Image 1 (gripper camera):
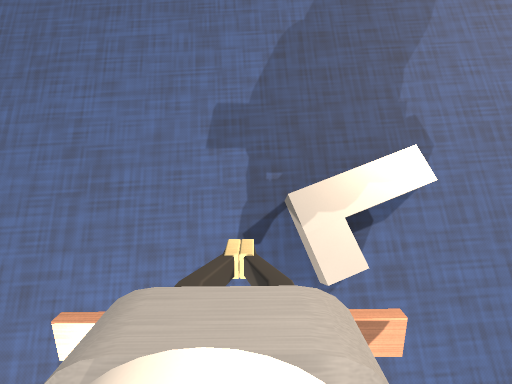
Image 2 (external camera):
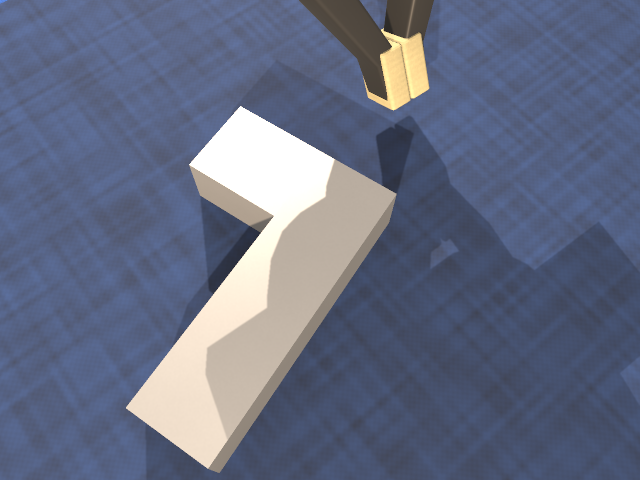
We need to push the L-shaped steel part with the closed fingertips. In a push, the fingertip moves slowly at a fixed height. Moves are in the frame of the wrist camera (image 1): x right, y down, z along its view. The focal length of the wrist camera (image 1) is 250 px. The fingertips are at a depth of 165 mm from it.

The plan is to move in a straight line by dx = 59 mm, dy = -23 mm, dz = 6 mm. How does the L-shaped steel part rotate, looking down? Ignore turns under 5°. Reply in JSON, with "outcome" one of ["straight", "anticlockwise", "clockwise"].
{"outcome": "straight"}
